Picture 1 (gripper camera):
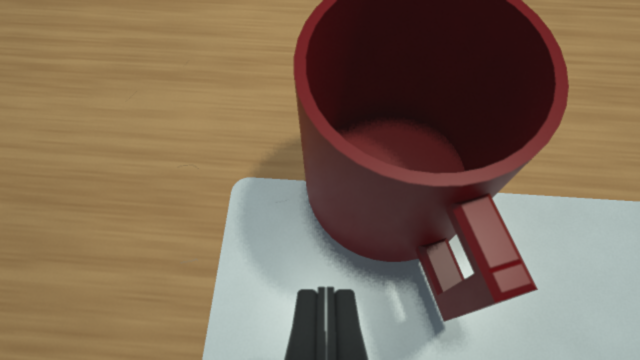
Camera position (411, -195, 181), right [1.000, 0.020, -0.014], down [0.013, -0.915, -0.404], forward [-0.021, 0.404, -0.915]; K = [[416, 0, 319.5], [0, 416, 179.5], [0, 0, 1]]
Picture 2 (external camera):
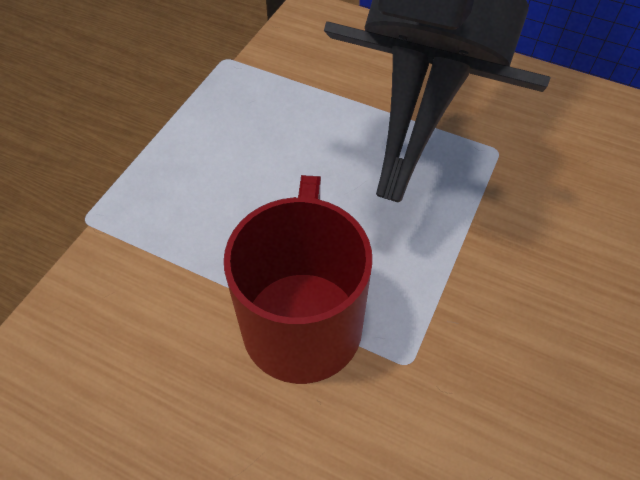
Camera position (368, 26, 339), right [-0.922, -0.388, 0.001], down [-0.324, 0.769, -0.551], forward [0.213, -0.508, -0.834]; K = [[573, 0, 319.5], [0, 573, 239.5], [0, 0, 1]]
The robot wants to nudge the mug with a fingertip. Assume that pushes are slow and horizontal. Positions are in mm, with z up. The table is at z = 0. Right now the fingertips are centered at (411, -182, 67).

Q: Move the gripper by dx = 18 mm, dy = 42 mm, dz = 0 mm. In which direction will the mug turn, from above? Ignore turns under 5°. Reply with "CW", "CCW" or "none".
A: none

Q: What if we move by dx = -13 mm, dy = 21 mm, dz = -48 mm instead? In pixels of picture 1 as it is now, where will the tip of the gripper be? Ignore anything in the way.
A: (293, 266)
